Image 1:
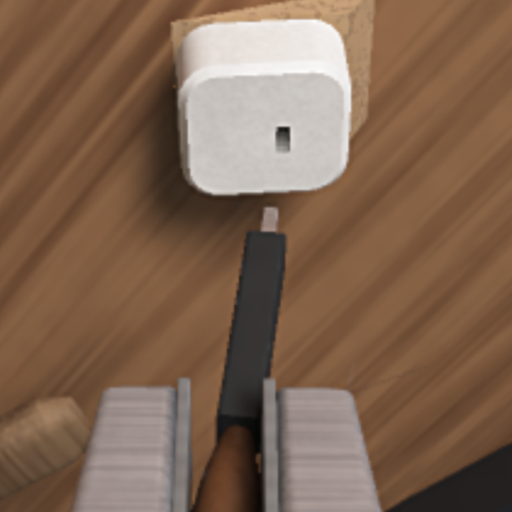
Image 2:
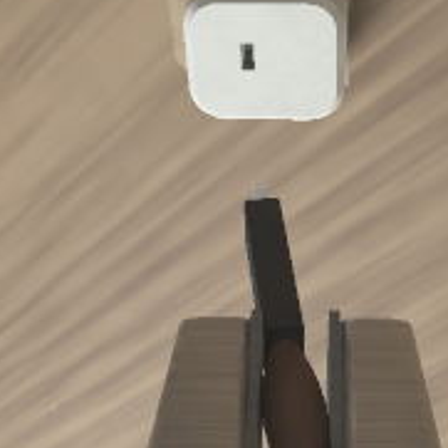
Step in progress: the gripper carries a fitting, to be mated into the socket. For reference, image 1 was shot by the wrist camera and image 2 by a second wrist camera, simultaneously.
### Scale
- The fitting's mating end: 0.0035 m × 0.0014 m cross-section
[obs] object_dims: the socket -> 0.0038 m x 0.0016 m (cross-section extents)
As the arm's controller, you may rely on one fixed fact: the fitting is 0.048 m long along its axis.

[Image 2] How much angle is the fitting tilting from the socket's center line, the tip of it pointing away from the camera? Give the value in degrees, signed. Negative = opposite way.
8
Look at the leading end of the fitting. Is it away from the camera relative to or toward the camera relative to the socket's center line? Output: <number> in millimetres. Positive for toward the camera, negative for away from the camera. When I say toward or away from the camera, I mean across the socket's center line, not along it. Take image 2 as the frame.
-5.0
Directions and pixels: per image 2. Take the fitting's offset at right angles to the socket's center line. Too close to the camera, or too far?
Too far.
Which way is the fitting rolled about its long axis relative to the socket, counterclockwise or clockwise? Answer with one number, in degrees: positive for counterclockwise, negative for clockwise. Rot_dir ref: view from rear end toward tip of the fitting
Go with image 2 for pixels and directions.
-2
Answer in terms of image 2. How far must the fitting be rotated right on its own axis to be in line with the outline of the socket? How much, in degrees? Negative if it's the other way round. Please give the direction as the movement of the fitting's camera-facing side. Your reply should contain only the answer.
-2
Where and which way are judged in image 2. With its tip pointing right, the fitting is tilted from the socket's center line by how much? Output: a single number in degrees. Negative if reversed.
-9
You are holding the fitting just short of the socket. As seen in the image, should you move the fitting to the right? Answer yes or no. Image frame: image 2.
No
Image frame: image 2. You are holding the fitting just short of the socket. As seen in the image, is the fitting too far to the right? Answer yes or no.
Yes
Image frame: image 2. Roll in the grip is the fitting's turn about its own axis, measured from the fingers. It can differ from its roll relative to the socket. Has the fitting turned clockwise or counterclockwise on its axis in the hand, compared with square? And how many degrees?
0 degrees
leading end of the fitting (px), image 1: x=271, y=219
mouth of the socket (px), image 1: x=283, y=140
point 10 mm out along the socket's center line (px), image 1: x=289, y=194
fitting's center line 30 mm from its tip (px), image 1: x=234, y=456
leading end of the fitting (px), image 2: x=258, y=198
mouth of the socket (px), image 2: x=247, y=57
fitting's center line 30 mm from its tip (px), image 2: x=286, y=365
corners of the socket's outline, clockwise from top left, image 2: x=240, y=43, x=253, y=43, x=254, y=70, x=241, y=69
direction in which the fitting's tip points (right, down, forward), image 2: [-0.10, -0.65, 0.75]
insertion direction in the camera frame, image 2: [0.07, -0.73, 0.68]
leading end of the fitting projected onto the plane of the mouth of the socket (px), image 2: x=271, y=94
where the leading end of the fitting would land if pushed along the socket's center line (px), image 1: x=259, y=101
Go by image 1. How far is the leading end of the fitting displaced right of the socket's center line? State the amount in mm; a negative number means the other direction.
-2.3
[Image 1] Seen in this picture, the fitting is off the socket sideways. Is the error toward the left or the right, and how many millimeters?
Toward the left, 2.3 mm
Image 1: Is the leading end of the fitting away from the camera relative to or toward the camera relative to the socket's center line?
toward
